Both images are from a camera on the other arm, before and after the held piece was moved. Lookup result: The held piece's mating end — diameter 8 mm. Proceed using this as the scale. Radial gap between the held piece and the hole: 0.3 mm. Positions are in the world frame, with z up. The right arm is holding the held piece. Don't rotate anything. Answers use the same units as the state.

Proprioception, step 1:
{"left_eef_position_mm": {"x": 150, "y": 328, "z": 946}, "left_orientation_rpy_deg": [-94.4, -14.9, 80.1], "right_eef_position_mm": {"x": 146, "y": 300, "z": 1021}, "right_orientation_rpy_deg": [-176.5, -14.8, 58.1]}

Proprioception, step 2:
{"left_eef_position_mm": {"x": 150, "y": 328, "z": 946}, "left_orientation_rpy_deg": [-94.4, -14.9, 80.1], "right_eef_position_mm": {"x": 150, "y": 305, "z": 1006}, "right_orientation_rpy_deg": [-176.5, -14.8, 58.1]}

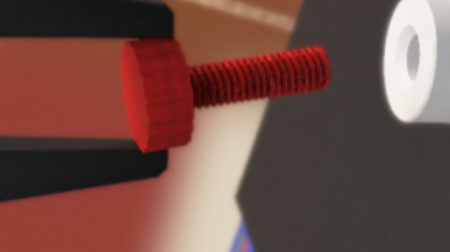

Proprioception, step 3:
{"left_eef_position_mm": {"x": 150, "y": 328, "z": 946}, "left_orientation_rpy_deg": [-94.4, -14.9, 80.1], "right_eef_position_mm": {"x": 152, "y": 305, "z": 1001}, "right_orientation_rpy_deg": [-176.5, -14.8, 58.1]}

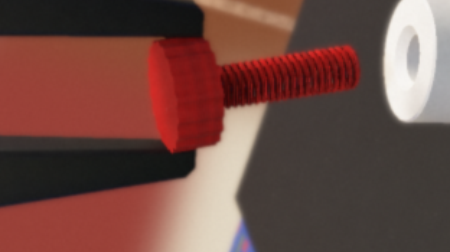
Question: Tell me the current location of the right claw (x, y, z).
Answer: {"x": 152, "y": 305, "z": 1001}

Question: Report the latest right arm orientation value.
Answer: [-176.5, -14.8, 58.1]
